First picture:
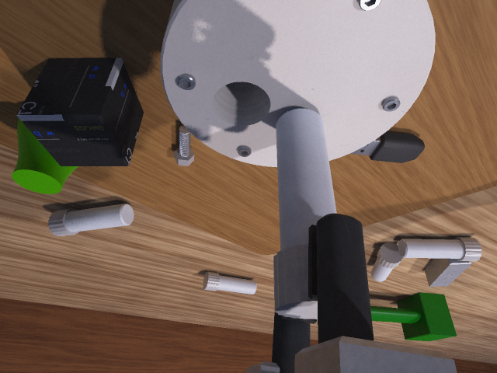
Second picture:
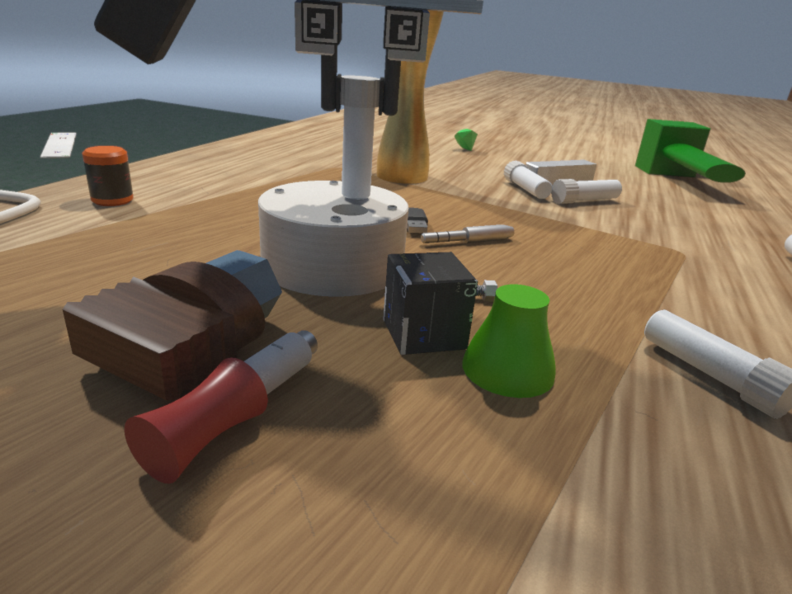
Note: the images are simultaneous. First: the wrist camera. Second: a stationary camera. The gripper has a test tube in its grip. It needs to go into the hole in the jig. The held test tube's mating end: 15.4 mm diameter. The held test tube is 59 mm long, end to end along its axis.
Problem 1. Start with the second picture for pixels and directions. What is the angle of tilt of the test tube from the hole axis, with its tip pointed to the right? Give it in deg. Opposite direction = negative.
0
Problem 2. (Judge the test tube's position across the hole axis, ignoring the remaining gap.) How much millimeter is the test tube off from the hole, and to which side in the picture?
3 mm to the right
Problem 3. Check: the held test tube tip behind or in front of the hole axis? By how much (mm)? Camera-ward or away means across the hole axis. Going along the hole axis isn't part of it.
20 mm behind
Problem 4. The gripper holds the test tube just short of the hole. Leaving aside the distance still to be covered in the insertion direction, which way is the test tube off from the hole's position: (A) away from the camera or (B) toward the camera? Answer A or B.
A
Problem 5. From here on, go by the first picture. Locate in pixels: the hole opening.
(241, 105)
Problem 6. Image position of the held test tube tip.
(299, 123)
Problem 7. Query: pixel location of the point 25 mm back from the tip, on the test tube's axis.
(304, 187)
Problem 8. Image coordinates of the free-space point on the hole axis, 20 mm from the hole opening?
(239, 155)
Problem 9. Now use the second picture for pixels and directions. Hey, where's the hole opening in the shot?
(349, 209)
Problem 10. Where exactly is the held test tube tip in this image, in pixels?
(355, 195)
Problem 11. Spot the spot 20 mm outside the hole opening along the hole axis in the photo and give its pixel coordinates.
(351, 170)
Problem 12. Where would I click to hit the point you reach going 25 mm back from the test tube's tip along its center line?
(357, 148)
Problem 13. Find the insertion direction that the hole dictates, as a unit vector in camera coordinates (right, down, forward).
[-0.07, 0.89, 0.45]
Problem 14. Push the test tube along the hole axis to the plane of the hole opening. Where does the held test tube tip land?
(355, 198)
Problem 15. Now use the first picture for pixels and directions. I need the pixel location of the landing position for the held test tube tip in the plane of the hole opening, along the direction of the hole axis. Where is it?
(298, 120)
